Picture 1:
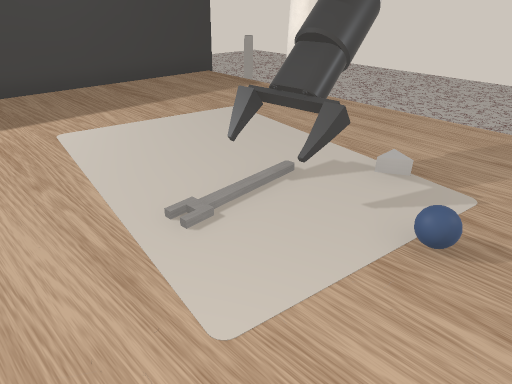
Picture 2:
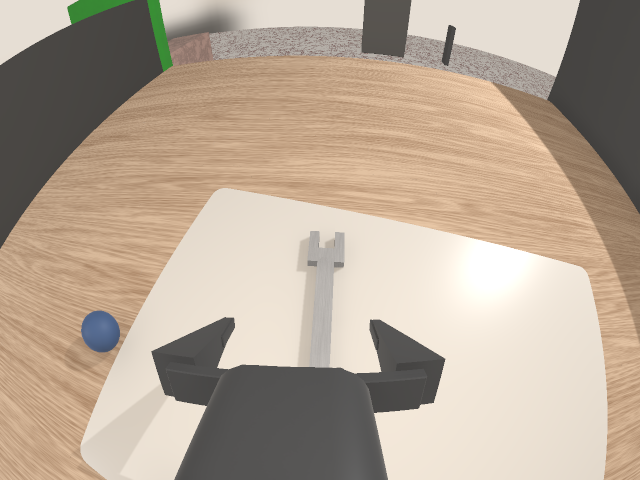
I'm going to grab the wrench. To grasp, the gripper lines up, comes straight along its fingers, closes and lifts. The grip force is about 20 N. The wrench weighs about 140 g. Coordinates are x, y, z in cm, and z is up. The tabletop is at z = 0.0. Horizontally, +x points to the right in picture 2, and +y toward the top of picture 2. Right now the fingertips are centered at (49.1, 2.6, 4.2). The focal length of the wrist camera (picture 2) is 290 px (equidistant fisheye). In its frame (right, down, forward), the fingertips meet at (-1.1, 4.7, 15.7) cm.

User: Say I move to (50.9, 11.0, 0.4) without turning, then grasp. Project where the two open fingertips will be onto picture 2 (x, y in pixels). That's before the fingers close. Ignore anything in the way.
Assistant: (282, 244) and (374, 244)

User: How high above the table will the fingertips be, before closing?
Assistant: 0.4 cm

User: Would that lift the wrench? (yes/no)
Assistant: yes
